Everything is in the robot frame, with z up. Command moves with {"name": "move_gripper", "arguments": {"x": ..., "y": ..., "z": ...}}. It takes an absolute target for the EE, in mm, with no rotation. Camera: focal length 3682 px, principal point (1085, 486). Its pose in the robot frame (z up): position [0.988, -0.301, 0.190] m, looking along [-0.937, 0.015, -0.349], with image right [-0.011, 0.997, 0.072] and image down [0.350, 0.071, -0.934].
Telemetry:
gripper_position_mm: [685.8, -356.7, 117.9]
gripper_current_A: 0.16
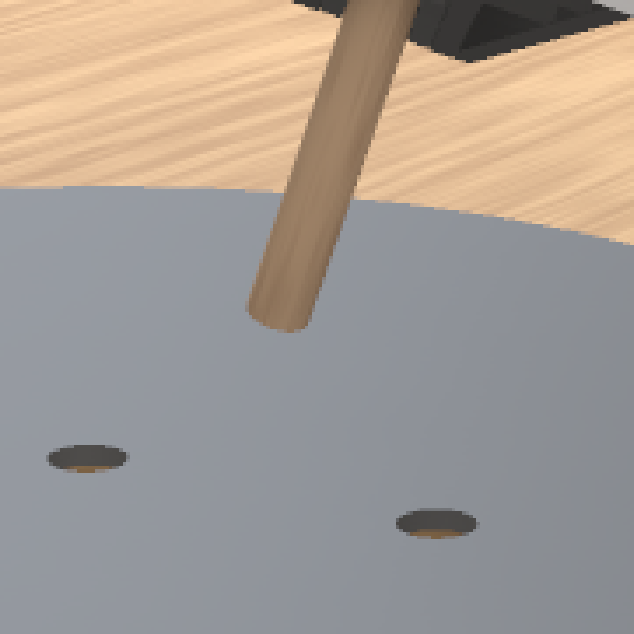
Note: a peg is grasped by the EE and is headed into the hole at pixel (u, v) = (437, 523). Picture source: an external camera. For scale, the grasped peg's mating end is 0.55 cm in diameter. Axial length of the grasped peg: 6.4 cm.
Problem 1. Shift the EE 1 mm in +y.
{"name": "move_gripper", "arguments": {"x": 685.8, "y": -355.7, "z": 117.9}}
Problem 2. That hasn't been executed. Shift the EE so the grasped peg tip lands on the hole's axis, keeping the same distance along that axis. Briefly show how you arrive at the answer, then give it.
Now at [685.8, -356.7, 117.9]
Move by [-8.4, 12.7, 0.0]
x: 685.8 - 8.4 = 677.4
y: -356.7 + 12.7 = -344.0
z: 117.9 + 0.0 = 117.9
So: {"name": "move_gripper", "arguments": {"x": 677.4, "y": -344.0, "z": 117.9}}
